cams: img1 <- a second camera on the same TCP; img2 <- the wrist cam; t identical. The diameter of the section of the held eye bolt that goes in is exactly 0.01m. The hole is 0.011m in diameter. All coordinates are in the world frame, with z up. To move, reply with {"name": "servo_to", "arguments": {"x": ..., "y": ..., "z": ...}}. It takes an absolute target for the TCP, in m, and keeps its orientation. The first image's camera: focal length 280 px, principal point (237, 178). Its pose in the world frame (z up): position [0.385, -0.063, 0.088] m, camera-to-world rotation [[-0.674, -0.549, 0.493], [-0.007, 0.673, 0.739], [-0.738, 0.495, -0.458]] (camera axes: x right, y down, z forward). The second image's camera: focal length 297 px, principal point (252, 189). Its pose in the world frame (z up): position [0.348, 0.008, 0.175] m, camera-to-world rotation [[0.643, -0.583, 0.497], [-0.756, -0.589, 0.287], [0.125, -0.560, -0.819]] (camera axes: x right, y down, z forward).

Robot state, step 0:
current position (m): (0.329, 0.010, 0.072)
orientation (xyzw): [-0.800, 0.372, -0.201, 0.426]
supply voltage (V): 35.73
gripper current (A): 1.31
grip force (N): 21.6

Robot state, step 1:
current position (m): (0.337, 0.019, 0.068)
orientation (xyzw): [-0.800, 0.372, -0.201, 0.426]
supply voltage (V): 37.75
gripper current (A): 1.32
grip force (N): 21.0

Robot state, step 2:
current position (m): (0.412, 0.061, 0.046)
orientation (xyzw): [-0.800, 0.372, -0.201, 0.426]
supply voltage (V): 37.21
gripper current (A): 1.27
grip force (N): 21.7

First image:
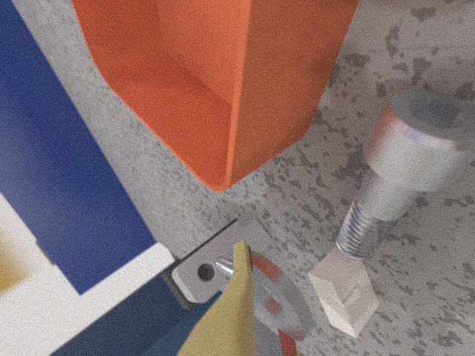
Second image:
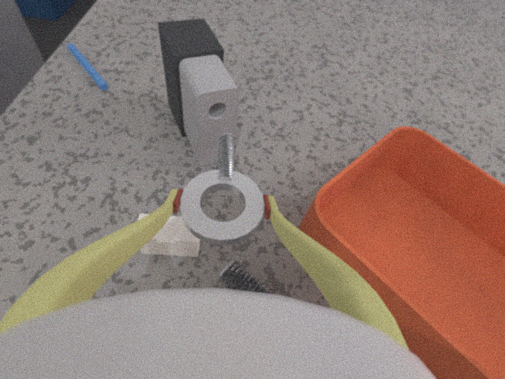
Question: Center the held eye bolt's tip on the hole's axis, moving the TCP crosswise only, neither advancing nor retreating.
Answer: {"name": "servo_to", "arguments": {"x": 0.413, "y": 0.061, "z": 0.051}}
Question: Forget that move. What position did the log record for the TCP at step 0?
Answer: (0.329, 0.010, 0.072)
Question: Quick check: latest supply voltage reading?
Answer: 37.21 V
